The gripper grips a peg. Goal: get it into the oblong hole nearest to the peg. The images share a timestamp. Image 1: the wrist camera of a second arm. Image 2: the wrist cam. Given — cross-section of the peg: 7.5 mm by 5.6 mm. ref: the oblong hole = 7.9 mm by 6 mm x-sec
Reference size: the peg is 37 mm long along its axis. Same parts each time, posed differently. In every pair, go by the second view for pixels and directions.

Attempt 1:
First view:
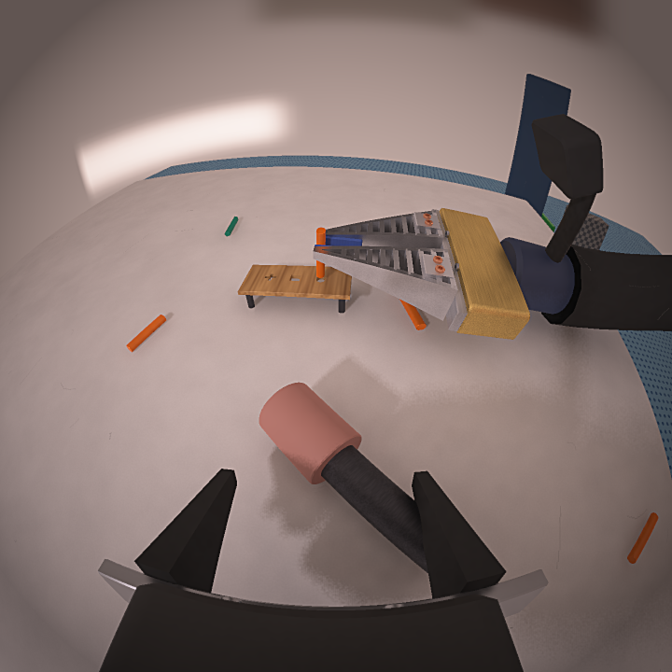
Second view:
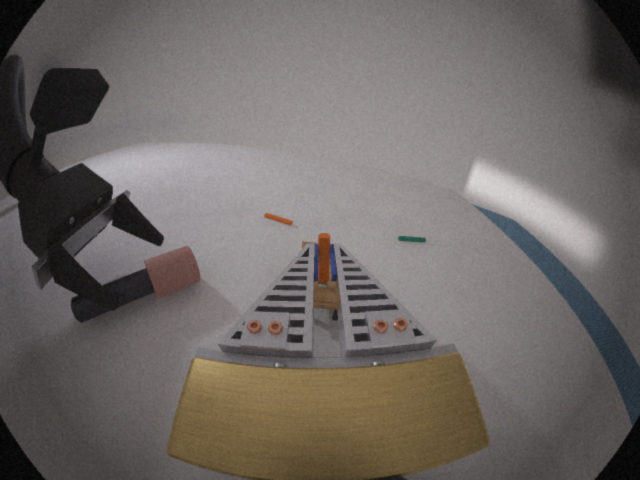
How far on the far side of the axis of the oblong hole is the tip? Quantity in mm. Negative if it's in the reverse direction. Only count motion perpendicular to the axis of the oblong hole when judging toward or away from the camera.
0.0
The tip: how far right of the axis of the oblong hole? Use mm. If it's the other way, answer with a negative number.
0.0
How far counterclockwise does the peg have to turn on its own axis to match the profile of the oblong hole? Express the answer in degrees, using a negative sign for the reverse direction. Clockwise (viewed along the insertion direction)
0
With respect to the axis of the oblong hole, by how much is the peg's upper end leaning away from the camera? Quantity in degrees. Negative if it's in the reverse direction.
-5

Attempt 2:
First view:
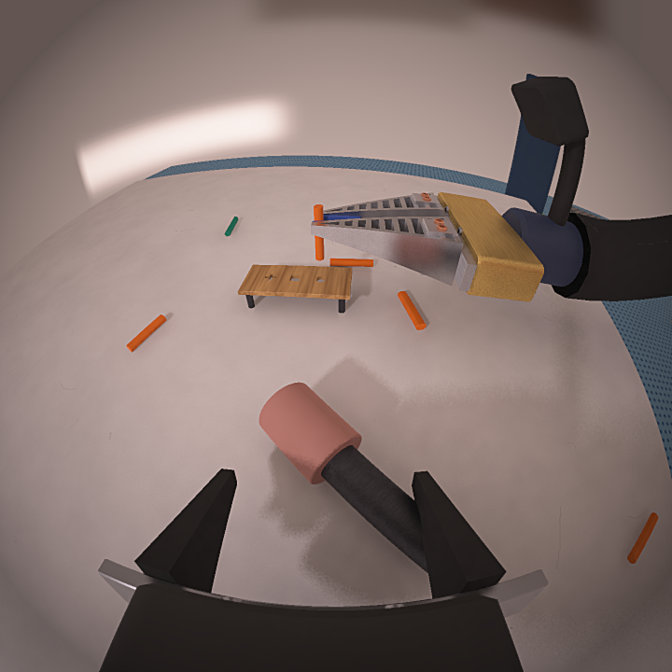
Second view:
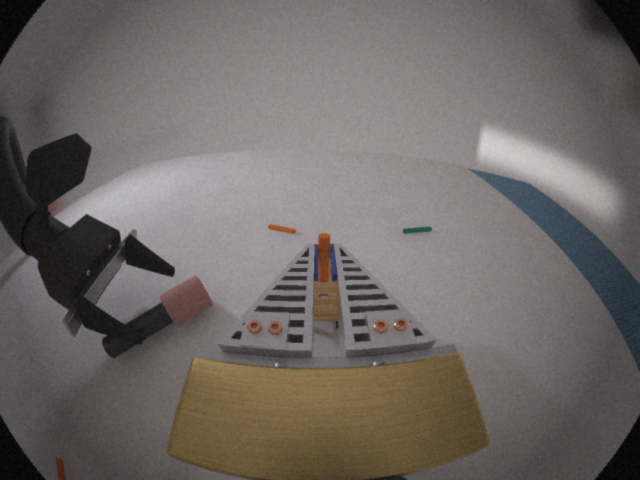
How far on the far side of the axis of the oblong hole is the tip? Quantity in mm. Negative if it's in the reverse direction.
0.0
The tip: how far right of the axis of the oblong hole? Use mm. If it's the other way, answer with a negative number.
0.0
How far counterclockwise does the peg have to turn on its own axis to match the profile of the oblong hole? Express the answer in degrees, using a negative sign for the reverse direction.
0
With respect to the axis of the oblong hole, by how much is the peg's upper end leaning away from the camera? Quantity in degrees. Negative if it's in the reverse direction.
0

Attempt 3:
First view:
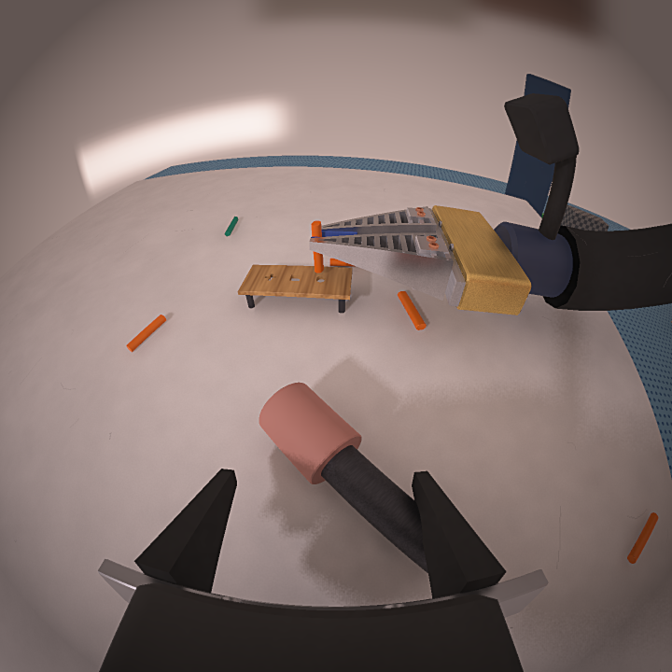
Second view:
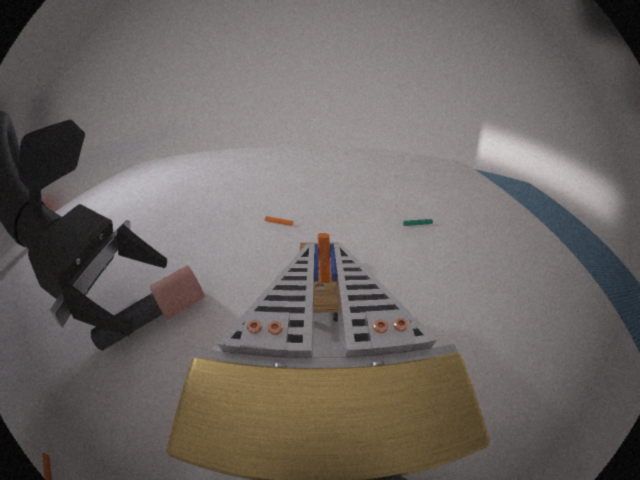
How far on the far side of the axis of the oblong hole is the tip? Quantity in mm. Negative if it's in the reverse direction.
+1.5
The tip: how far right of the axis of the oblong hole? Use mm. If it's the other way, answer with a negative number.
+3.7
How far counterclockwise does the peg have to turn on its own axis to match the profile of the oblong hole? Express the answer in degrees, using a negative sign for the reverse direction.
+17
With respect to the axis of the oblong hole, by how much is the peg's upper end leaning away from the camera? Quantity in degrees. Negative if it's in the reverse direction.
+1
